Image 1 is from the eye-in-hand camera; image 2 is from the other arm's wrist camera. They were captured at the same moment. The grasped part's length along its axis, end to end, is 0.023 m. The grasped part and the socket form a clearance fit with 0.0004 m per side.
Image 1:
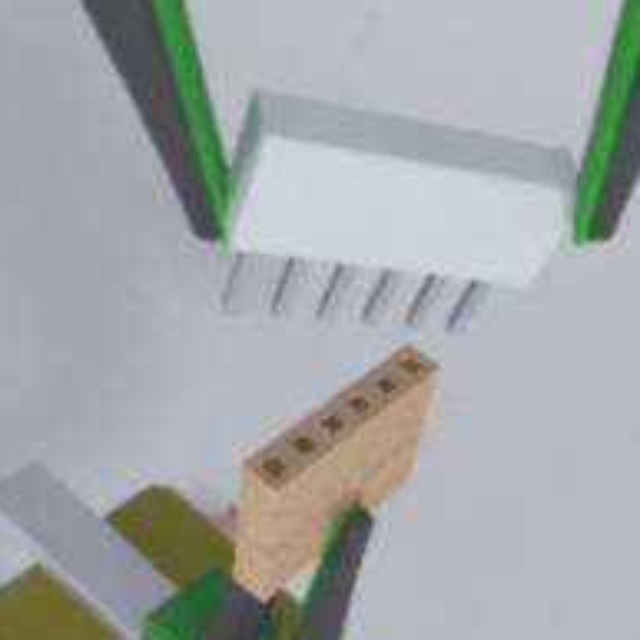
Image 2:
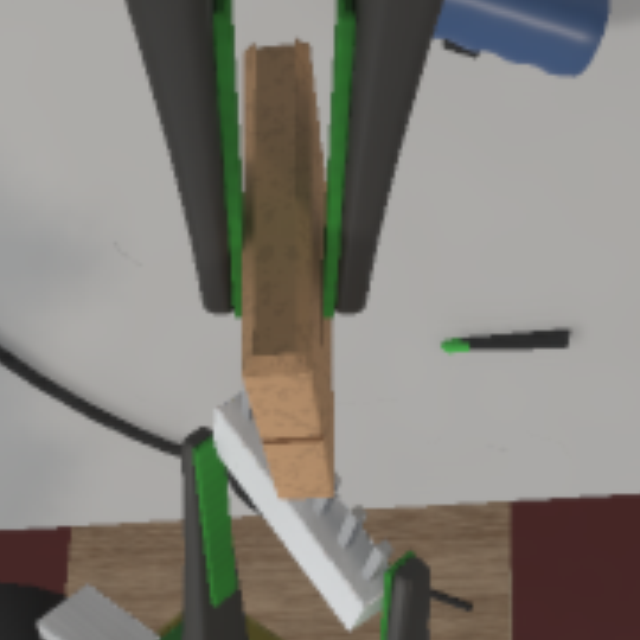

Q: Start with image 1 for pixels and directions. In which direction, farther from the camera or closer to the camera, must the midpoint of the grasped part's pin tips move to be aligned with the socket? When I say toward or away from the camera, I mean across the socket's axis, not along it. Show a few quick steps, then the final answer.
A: Image 1: leading end at [346, 319], socket at [346, 412]
Image 2: leading end at [319, 460], socket at [305, 356]
Let g be the gap along the axis, d the offset away from image 1's camera, and s the offset to the right in image 1
s ≈ -1.8 mm
In image 1 it looks 9.6 mm out along the axis: 0.7 g + 0.71 d + 0.01 s = 9.6
In image 2 it looks 11.4 mm out along the axis: 0.53 g - 0.62 d - 0.58 s = 11.4
Solving: g = 16.4 mm, d = -2.7 mm
Answer: Farther

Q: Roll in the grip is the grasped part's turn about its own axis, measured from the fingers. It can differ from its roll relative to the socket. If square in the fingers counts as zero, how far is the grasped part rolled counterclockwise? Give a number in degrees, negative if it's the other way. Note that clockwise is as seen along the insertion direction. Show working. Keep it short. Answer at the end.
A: Across its leading end, its midline runs from [222, 307] to [458, 330]
Square in the fingers, that would run from [221, 283] to [461, 352]
So it's rolled about 13° counterclockwise
Answer: 13

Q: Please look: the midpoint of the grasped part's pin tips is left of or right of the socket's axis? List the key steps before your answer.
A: Leading end at [346, 319], socket at [346, 412]
Gap along the axis ≈ 16.5 mm
Pushed straight in, it lands at [329, 425]
Its miss has a component of 14.7 px left
Scale that way ≈ 8.34 px/mm
Offset = 14.7 / 8.34 = 1.8 mm
Answer: Left

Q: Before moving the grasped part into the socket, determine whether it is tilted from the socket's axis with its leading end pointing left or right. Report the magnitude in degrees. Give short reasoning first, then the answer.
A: Leading end at [346, 319]
20 mm back along its center line: [418, 171]
If it were straight, that would be at [375, 148]
The difference has a component of 46.4 px right
At about 11.09 px/mm, that's 46.4 / 11.09 = 4.2 mm
Its tail end leans asin(4.2 / 20) = 12° that way, so its leading end points left
Answer: Left, 12 degrees

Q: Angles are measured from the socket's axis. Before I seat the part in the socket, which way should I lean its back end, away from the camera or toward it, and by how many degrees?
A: Away from the camera, by 4 degrees.

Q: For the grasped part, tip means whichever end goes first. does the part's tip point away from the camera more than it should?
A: yes

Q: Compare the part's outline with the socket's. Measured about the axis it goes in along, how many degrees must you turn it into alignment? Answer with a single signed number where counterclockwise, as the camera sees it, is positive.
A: +36 degrees
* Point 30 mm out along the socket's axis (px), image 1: [385, 197]
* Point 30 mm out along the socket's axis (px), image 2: [329, 484]
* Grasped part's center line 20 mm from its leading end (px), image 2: [300, 519]
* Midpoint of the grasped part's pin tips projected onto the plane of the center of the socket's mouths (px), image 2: [304, 386]

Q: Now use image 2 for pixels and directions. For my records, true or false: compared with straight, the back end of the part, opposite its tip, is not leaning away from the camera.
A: False

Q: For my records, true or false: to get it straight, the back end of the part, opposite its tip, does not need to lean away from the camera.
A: True

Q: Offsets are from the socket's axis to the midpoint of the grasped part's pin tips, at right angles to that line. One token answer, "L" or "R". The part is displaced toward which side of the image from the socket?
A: L
